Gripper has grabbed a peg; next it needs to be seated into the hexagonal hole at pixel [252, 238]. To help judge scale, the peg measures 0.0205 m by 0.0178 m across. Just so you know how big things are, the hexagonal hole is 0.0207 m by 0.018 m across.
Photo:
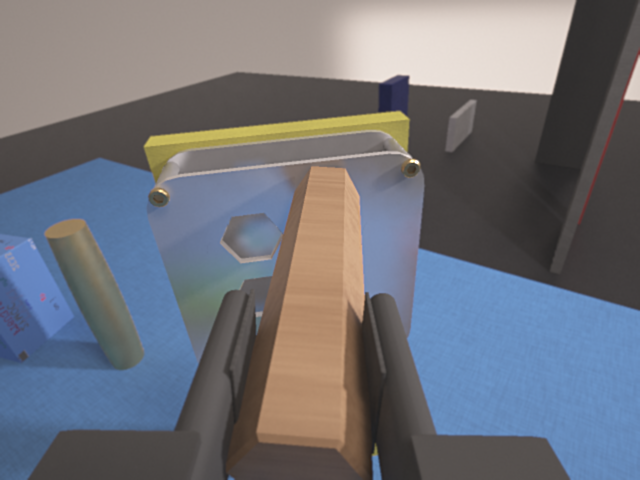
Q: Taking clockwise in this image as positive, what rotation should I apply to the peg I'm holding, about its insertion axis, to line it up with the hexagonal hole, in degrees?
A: -6°

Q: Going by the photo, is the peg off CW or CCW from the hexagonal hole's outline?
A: It's off 6° CW.

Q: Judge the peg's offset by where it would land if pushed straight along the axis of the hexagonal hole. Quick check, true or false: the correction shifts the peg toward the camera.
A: False

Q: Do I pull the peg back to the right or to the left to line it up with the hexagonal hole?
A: left

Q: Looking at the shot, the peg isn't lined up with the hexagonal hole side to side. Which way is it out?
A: Right

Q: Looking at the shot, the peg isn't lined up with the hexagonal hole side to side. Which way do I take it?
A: Left

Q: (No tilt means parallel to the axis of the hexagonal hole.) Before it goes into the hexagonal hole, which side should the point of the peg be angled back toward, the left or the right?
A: It should be angled back toward the left.
